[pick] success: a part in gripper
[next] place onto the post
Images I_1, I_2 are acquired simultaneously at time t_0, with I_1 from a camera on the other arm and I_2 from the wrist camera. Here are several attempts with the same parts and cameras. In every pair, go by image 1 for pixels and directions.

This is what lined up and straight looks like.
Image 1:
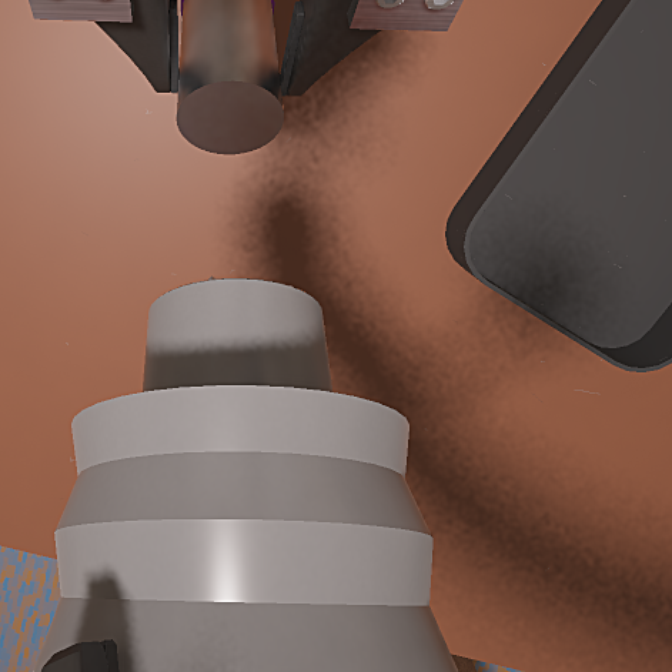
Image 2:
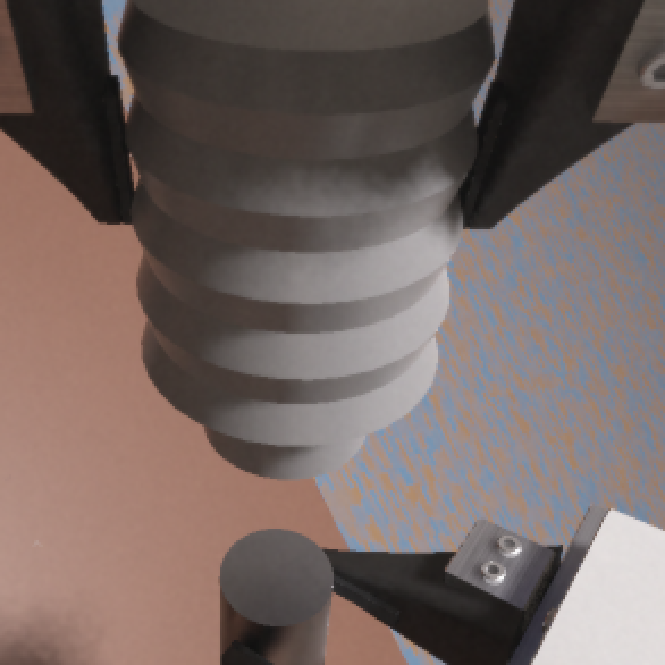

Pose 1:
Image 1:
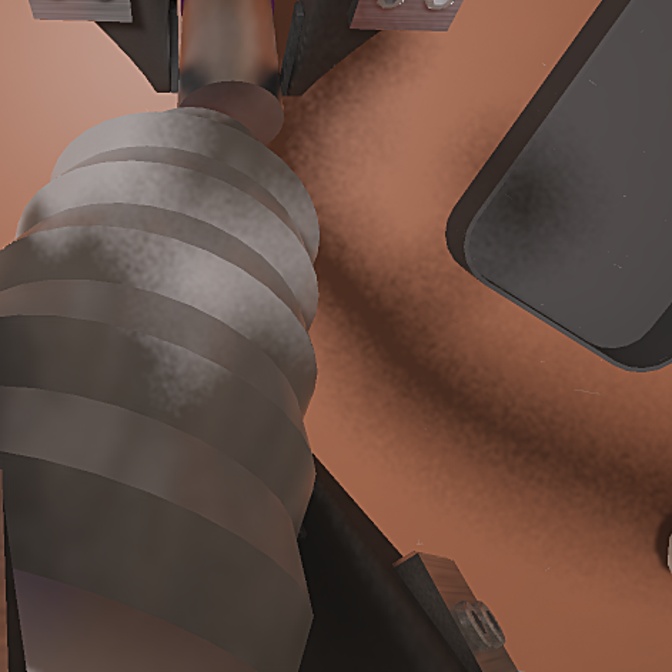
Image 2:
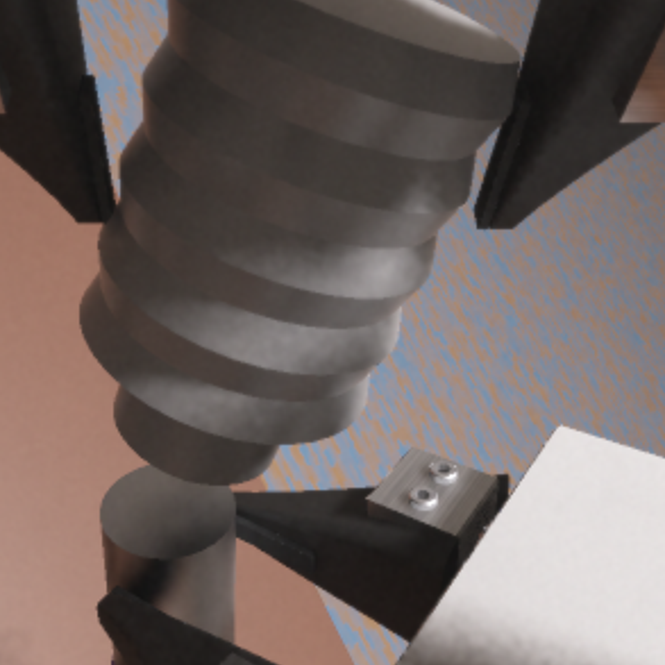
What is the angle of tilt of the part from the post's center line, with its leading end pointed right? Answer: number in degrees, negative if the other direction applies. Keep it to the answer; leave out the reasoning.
10

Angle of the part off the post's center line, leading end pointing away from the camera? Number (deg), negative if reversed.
15

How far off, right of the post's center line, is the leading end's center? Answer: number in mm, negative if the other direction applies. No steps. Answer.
-6.6

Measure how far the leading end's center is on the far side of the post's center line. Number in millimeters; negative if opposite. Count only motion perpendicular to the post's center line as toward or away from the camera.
-1.3

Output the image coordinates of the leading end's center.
[198, 168]

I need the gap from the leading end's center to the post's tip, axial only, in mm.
14.3 mm
